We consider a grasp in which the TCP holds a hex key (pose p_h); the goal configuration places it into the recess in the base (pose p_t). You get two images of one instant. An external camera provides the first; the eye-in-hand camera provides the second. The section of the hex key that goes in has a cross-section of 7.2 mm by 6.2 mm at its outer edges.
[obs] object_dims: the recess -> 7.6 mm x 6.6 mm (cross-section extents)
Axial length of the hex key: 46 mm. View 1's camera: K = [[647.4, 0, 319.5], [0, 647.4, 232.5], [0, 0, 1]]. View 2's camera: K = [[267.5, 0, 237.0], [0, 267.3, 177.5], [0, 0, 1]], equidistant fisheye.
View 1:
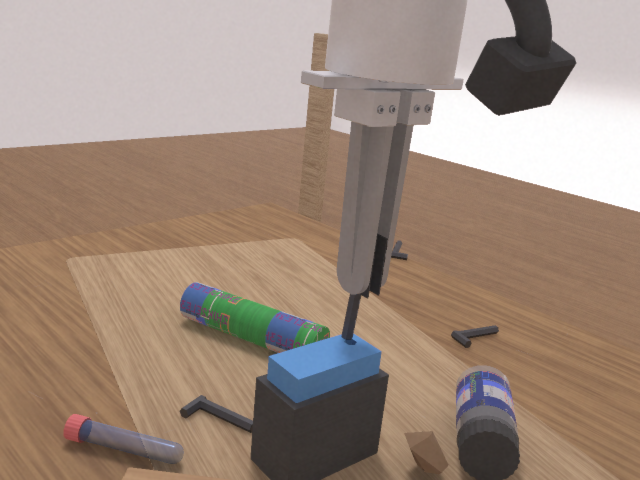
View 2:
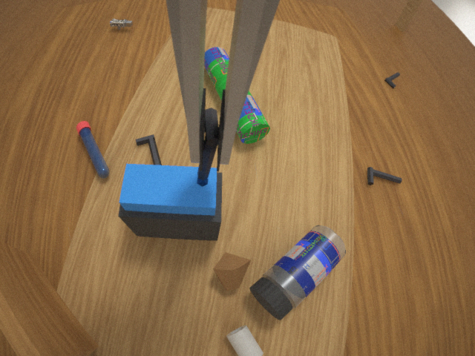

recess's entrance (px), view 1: (350, 341)
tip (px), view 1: (346, 337)
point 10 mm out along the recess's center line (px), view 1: (352, 326)
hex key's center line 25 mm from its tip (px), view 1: (355, 297)
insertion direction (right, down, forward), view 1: [-0.09, 0.94, 0.32]
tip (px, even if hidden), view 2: (202, 175)
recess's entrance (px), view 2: (202, 181)
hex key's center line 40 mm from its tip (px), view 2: (211, 138)
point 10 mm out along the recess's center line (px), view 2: (202, 173)
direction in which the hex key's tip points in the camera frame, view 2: [-0.22, 0.44, 0.87]
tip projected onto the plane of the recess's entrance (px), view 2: (202, 176)
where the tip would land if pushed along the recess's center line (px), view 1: (346, 339)

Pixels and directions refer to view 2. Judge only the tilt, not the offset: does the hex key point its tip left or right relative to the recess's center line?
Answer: left

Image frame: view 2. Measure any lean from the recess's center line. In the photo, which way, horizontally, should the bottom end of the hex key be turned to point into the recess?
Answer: Right

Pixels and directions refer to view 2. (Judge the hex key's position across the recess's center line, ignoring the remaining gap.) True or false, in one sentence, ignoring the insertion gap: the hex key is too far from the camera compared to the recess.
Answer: True, it is too far from the camera.

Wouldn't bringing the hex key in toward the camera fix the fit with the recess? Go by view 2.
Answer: Yes

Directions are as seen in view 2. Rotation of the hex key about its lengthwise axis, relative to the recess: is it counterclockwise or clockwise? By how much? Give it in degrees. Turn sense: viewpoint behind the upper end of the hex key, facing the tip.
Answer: counterclockwise, 7.6°

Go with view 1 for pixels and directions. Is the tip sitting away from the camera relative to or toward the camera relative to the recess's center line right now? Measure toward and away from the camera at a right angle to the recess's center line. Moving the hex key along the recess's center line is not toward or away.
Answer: away

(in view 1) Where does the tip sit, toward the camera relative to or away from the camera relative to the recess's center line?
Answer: away

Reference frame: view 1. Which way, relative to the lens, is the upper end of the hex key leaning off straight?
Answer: Away from the lens
